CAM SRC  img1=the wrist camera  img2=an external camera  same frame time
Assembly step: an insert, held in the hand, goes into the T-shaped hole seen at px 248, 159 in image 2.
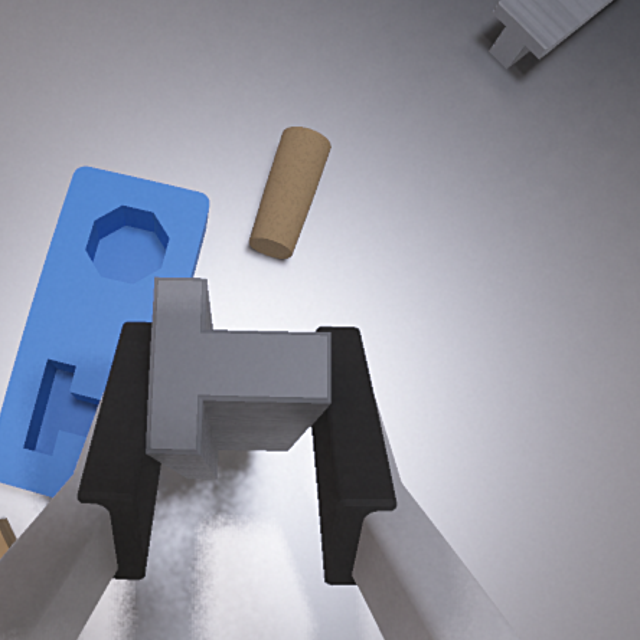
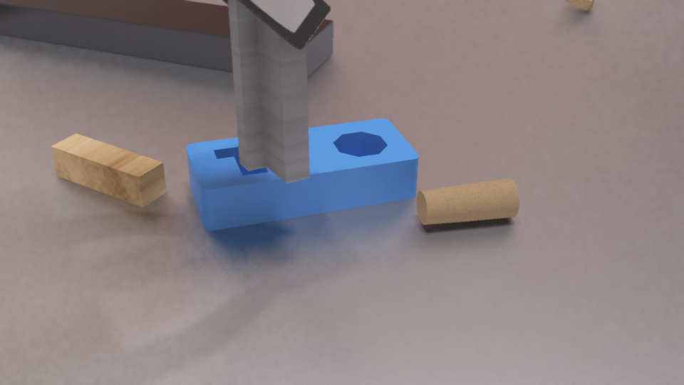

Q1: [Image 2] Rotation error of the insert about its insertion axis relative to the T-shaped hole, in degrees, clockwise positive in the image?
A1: -12
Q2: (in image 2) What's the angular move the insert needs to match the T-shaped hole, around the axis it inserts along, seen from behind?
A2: 12 degrees clockwise
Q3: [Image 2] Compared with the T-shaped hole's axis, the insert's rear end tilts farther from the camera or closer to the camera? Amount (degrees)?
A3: farther, 5 degrees
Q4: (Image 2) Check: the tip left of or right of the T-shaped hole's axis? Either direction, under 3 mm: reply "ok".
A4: right
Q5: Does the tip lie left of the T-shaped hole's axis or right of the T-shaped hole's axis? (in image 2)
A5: right
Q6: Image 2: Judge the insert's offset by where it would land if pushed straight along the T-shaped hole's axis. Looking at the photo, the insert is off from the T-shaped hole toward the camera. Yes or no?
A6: Yes
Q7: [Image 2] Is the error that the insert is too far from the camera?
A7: No
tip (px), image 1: (238, 431)
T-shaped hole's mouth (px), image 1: (79, 414)
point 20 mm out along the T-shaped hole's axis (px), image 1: (67, 404)
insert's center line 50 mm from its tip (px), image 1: (239, 393)
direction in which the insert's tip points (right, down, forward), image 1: [0.02, 0.22, 0.98]
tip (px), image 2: (283, 169)
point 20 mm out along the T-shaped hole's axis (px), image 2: (246, 108)
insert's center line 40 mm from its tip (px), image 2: (277, 44)
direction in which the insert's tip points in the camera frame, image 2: [0.01, 0.90, 0.44]
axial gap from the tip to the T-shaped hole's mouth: 14.0 mm
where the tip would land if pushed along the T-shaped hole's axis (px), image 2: (284, 207)
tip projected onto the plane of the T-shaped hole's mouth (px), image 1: (233, 436)
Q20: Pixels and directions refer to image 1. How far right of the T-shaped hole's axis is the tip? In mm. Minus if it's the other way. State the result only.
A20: 34.9
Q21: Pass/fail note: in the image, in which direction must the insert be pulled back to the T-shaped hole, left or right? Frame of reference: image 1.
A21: Left
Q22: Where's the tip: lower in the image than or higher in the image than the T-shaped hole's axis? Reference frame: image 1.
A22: lower
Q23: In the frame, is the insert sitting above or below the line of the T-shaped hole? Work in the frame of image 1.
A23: Below
